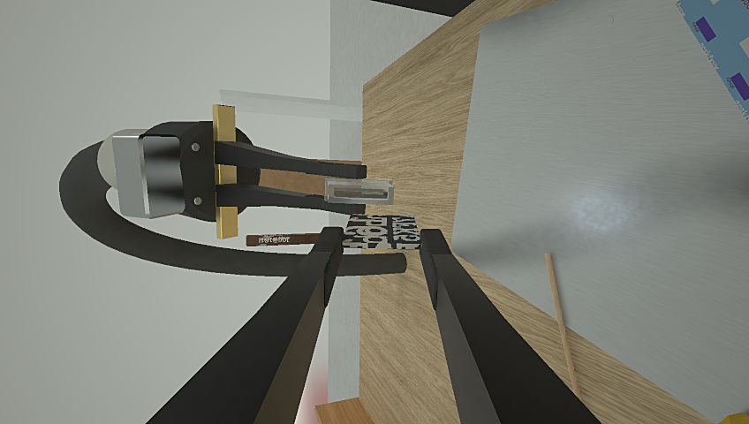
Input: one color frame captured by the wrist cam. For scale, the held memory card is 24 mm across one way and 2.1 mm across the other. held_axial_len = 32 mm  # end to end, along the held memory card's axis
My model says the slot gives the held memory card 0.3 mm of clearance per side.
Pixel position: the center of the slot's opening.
[361, 194]

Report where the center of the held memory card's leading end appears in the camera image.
[382, 217]

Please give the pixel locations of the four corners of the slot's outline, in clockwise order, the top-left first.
[334, 190], [387, 192], [387, 198], [334, 196]

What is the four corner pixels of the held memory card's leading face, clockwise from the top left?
[350, 214], [413, 215], [413, 220], [350, 219]

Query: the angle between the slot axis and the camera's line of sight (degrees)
10°

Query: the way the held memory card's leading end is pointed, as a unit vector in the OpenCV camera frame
[0.03, -0.25, 0.97]

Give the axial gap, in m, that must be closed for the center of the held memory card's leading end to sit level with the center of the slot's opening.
Can't tell exactly when looking along the axis: about 0.0250 to 0.0430 m. A look from the side would help.

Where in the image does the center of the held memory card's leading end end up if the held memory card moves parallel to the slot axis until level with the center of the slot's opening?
[372, 203]

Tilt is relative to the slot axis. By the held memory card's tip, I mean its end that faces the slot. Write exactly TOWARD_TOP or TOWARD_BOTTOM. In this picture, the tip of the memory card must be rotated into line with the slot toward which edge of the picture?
TOWARD_BOTTOM

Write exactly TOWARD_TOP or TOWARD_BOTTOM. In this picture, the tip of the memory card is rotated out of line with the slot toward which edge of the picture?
TOWARD_TOP

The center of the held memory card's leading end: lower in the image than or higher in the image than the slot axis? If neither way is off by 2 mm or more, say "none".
lower

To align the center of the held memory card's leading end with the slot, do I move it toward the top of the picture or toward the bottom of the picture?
up

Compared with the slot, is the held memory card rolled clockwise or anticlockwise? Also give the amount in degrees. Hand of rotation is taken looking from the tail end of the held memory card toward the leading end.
anticlockwise, 3°

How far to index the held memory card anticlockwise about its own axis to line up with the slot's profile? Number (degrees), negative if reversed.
-3

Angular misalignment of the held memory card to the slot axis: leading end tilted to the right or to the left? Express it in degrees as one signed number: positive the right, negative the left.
8

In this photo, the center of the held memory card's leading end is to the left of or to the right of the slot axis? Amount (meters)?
right, 0.0052 m

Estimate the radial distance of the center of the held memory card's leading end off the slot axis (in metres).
0.0067 m

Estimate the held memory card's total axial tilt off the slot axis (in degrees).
9°
